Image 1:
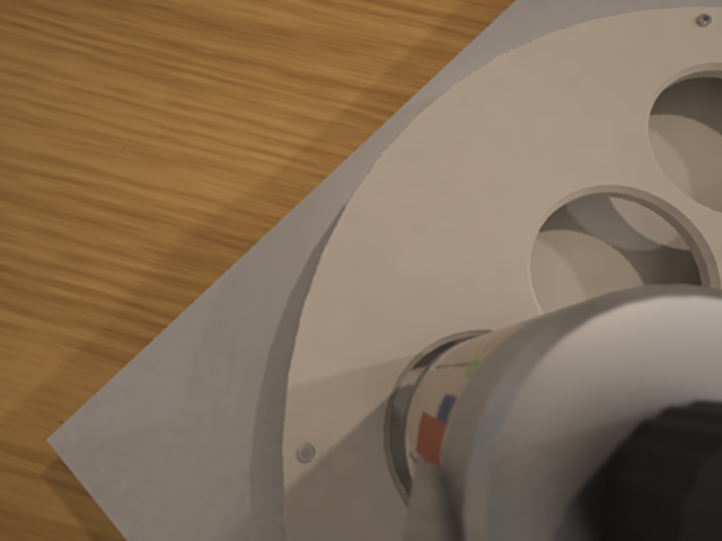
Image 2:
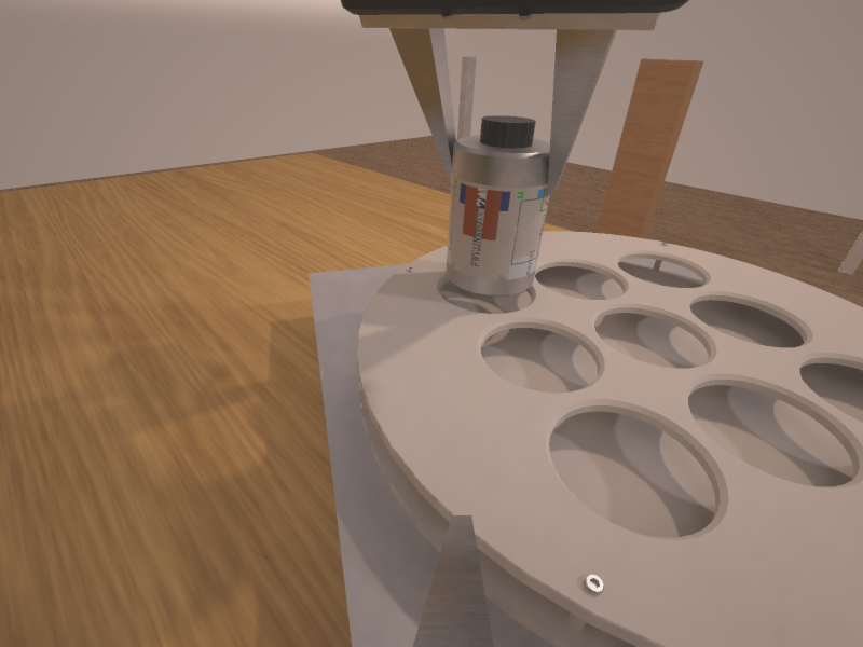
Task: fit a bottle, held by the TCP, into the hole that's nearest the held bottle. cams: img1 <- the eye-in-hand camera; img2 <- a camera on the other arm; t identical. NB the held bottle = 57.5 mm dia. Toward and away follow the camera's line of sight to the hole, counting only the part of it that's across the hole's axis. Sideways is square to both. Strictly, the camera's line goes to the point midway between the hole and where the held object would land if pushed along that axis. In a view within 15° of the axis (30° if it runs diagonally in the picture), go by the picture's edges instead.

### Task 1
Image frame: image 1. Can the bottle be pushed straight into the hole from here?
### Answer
Yes. It's lined up and straight, so push it straight in.
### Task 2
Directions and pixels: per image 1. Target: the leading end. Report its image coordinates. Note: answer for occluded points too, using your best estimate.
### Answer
(498, 435)
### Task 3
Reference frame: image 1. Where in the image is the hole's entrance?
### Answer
(488, 435)
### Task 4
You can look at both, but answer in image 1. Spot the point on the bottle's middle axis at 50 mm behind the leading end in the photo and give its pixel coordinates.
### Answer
(583, 472)
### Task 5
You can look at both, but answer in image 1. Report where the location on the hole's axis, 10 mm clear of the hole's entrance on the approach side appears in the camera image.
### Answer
(498, 440)
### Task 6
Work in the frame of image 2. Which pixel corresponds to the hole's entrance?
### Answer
(486, 288)
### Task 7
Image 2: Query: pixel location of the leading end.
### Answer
(489, 276)
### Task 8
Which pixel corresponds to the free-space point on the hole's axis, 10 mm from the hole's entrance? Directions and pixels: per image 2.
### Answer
(487, 274)
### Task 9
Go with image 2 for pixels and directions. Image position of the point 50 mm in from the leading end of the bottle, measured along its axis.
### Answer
(498, 201)
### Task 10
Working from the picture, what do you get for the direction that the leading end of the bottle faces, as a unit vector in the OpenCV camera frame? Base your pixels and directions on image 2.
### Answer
[-0.04, 0.84, 0.55]
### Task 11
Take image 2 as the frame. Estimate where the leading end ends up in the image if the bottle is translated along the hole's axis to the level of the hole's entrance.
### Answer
(487, 287)
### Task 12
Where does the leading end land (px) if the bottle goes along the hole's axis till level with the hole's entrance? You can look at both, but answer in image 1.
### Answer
(490, 431)
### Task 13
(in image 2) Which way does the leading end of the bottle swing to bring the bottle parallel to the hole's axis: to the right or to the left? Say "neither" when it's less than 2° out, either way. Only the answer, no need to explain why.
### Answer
neither
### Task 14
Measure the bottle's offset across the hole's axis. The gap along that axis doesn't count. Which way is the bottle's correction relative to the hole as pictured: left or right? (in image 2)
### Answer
Left
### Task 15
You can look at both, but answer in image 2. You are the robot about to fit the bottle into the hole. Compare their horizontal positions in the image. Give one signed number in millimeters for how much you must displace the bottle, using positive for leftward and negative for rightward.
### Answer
+1 mm
